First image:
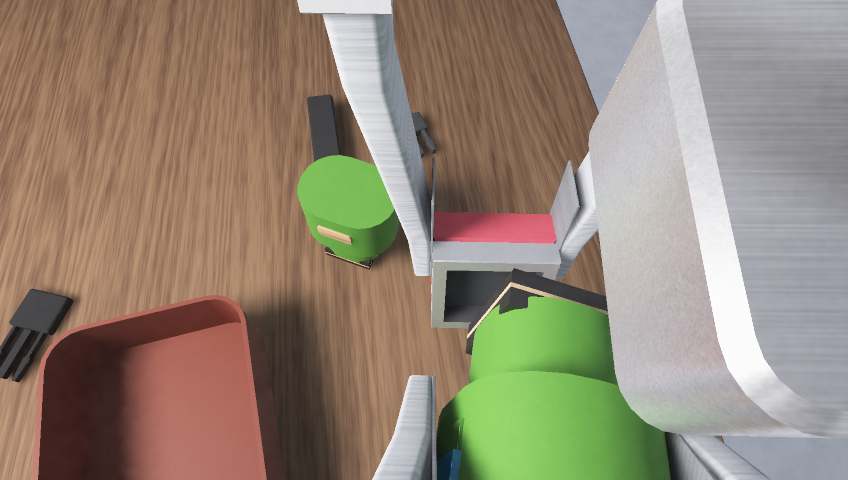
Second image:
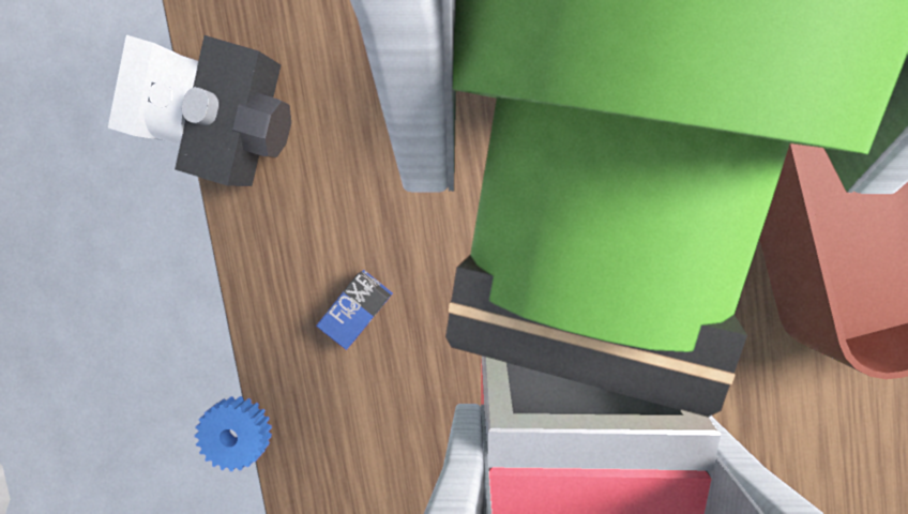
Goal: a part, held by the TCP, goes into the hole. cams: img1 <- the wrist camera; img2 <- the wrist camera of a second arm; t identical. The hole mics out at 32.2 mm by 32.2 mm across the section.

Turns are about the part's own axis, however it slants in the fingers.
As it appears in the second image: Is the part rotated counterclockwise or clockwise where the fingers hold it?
Clockwise
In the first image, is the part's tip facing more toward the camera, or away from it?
Away
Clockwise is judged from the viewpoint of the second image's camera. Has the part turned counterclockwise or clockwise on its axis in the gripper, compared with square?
Clockwise
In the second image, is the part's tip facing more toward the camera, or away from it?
Away
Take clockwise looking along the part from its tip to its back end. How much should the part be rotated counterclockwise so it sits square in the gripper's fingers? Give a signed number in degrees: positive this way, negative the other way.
-15
